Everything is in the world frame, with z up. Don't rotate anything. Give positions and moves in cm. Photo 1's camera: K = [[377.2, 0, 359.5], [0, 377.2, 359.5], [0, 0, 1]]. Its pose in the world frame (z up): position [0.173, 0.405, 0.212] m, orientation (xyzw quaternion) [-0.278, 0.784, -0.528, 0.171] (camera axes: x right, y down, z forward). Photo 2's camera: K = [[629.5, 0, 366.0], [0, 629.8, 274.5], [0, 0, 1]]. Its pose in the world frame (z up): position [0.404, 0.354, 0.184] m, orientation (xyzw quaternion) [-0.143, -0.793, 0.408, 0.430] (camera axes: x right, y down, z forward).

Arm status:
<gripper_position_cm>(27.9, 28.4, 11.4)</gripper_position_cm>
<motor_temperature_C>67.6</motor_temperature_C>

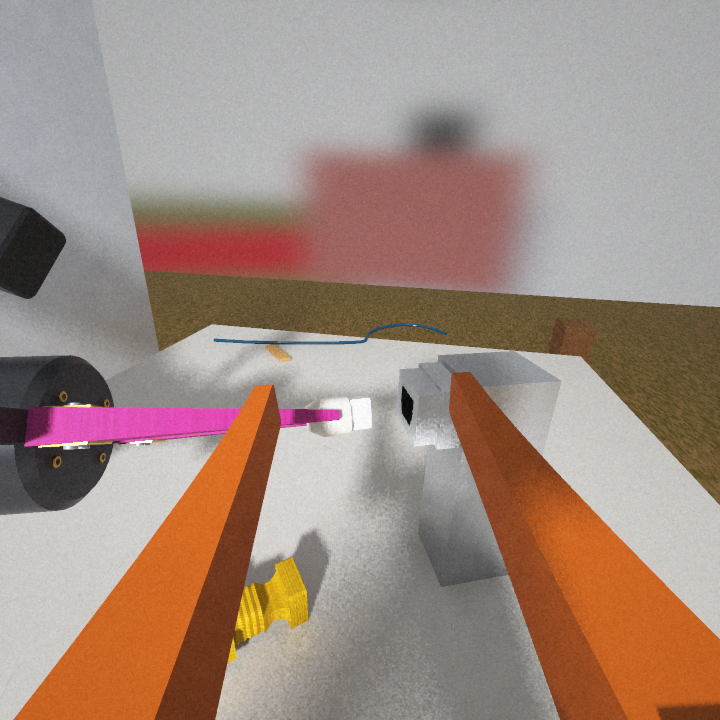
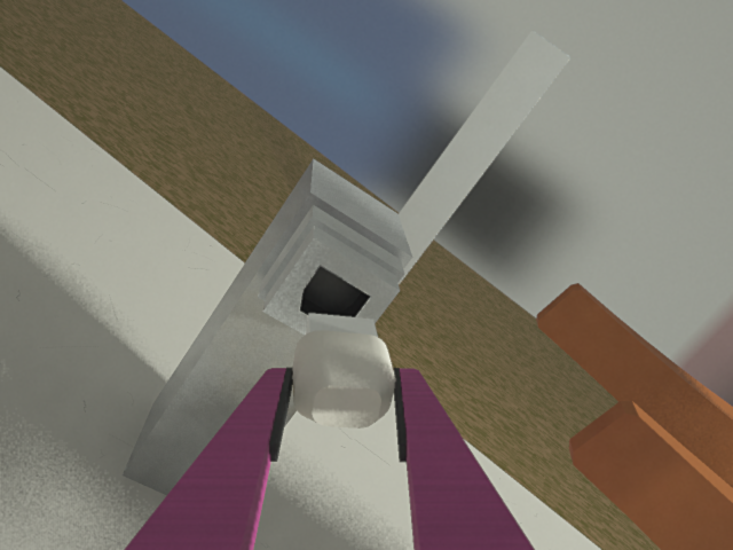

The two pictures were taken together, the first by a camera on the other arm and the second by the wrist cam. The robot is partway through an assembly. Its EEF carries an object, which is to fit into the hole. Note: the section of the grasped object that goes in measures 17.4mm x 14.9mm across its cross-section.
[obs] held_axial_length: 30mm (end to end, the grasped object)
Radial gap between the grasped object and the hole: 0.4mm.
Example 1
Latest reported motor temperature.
67.6 C
